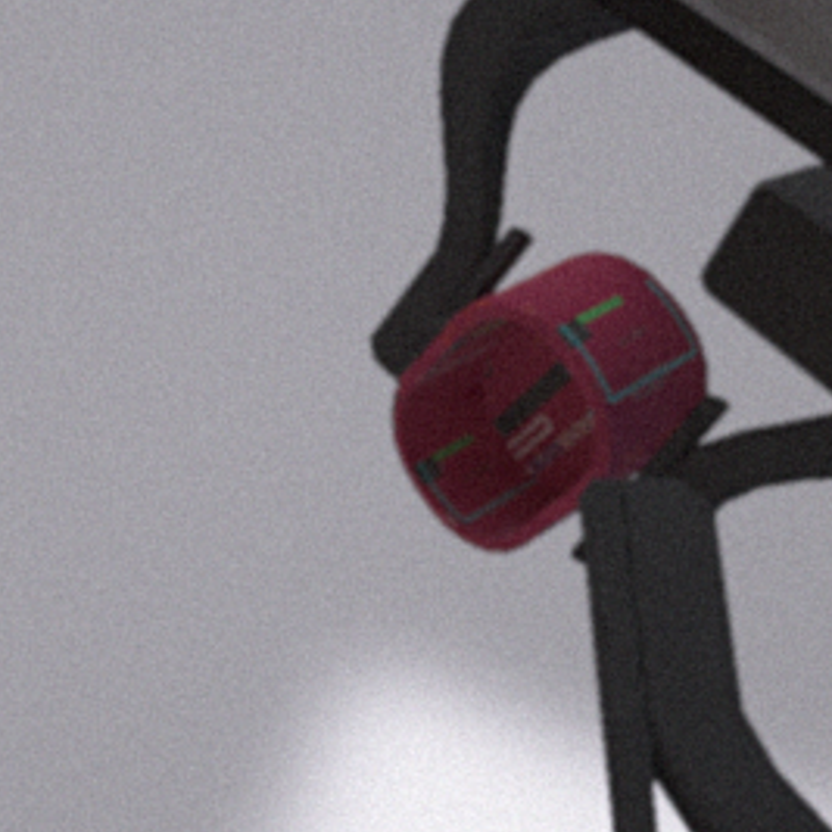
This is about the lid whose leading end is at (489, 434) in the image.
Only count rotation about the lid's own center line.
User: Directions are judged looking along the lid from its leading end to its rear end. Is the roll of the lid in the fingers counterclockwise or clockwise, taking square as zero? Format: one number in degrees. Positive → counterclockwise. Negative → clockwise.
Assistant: -17
